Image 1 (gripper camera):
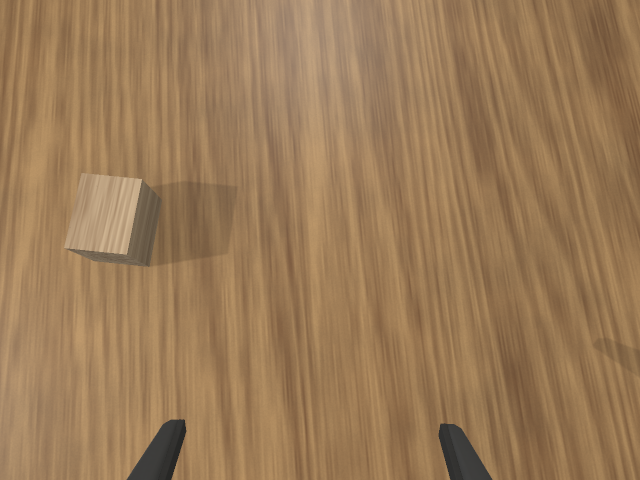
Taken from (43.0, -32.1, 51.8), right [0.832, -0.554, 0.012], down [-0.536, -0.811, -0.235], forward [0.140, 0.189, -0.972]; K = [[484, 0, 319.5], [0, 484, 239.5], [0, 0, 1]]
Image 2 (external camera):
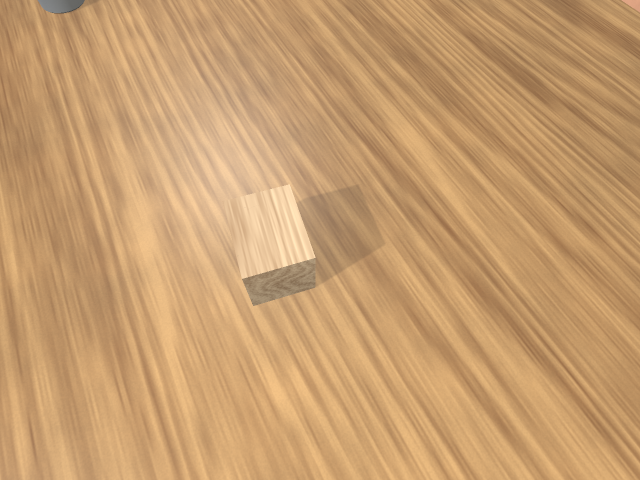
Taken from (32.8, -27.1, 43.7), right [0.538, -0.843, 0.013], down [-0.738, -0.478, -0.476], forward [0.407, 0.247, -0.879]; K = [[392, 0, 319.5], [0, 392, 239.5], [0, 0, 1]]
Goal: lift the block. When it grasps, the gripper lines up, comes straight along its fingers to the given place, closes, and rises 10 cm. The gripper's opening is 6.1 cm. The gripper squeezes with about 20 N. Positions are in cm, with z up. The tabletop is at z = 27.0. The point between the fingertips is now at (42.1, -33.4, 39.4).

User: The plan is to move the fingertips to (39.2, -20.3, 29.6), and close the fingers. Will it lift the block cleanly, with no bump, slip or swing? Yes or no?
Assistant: Yes

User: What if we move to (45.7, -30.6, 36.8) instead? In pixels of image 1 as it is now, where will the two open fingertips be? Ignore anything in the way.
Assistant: (262, 267) and (456, 270)

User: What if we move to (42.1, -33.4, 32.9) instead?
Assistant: (230, 400) and (395, 403)
